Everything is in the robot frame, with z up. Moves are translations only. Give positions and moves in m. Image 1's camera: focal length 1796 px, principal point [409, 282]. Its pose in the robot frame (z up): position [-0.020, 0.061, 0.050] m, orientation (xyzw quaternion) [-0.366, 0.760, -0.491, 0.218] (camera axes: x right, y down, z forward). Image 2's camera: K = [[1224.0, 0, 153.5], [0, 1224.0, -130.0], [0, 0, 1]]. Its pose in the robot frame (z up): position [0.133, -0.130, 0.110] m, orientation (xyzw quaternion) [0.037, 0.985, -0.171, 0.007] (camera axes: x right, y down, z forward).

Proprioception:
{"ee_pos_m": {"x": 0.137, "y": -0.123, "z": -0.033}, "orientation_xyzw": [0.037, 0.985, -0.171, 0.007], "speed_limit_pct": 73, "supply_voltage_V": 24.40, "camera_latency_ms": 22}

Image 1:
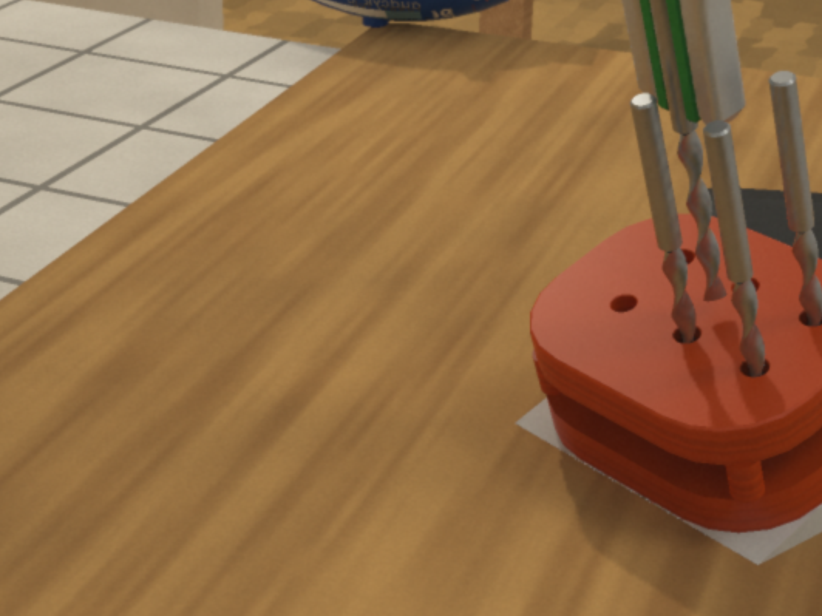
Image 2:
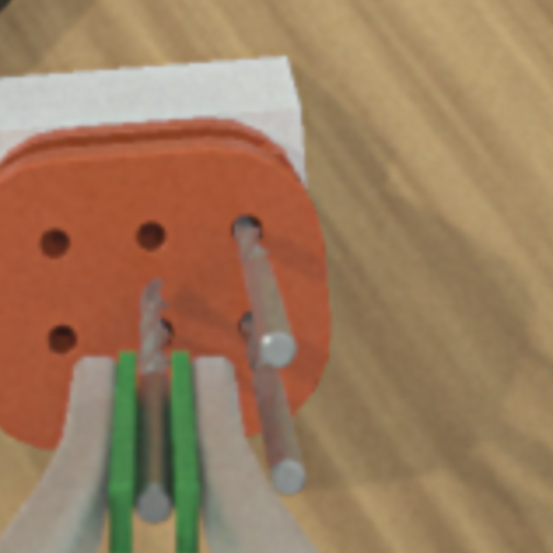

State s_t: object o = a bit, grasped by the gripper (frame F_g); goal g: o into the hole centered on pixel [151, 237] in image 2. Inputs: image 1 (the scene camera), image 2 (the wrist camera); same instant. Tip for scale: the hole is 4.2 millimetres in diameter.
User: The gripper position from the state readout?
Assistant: {"x": 0.137, "y": -0.123, "z": -0.033}

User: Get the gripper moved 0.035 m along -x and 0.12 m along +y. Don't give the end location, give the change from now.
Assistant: {"x": -0.035, "y": 0.120, "z": 0.000}

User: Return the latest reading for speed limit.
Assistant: 73%
